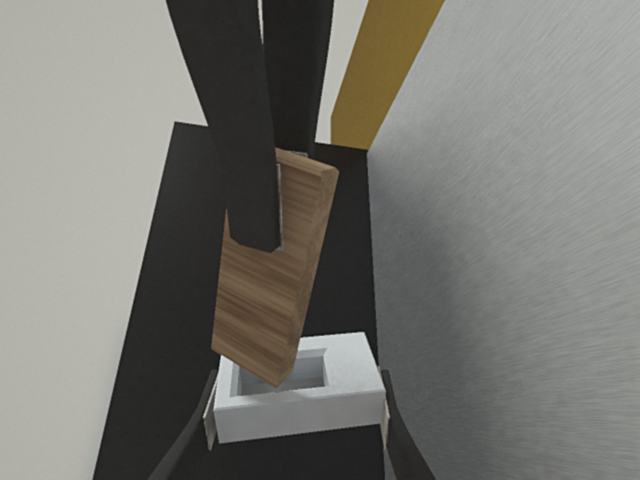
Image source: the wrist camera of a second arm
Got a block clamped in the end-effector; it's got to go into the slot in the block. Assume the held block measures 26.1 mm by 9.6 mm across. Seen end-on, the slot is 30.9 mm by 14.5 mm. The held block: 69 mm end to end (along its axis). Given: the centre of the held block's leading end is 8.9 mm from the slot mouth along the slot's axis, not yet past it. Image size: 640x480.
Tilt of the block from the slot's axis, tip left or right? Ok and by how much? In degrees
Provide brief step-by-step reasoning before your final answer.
Tip at (251, 361)
50 mm back along its center line: (275, 222)
If it were straight, that would be at (236, 221)
The difference has a component of 37.8 px right
At about 3.76 px/mm, that's 37.8 / 3.76 = 10.1 mm
Its back end leans asin(10.1 / 50) = 12° that way, so its tip points left
=> Left, 12°
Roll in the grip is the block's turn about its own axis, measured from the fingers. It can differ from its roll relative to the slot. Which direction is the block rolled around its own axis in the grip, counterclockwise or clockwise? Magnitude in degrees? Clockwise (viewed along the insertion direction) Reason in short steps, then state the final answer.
Across its tip, its midline runs from (223, 344) to (281, 380)
Square in the fingers, that would run from (222, 344) to (282, 380)
So it's rolled about 1° clockwise
=> Clockwise, 1°
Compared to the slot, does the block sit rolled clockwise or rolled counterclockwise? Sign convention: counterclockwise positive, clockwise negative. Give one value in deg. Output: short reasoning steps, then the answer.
Across its tip, its midline runs from (223, 344) to (281, 380)
Matched to the slot, that would run from (213, 359) to (288, 363)
So it's rolled about 37° clockwise
=> -37
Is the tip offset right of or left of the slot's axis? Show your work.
Tip at (251, 361), slot at (282, 370)
Gap along the axis ≈ 8.9 mm
Pushed straight in, it lands at (253, 381)
Its miss has a component of 29.8 px left
Scale that way ≈ 2.96 px/mm
Offset = 29.8 / 2.96 = 10.1 mm
=> Left
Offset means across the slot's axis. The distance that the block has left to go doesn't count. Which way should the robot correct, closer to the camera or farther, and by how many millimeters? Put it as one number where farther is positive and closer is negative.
+3.1 mm
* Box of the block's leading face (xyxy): [214, 338, 288, 387]
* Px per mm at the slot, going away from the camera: 2.1
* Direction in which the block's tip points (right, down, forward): [-0.20, 0.89, 0.41]
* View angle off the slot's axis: 45°
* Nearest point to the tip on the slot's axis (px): (281, 351)
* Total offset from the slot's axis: 10.6 mm
